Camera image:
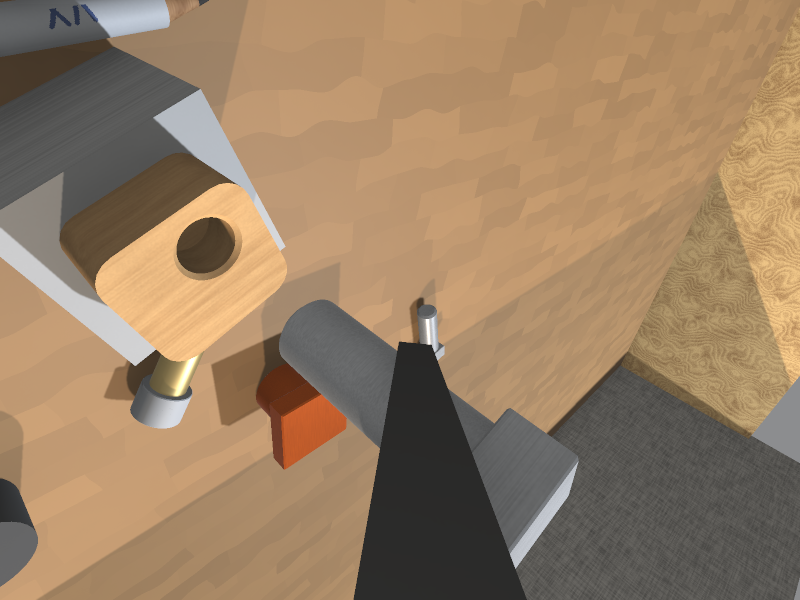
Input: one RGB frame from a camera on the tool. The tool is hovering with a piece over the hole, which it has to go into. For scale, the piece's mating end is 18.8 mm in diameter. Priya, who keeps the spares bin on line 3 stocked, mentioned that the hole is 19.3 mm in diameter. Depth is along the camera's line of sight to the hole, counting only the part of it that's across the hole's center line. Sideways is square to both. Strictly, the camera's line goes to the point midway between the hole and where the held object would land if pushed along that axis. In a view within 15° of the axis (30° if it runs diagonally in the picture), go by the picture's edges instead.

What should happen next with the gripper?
It's lined up and straight, so slide it straight in.
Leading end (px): [305, 328]
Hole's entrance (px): [209, 248]
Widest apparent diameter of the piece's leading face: 58 px
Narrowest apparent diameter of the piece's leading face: 37 px
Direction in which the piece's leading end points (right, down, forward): [-0.70, -0.47, 0.53]
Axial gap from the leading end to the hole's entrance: 0.0500 m
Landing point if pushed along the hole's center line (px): [209, 248]
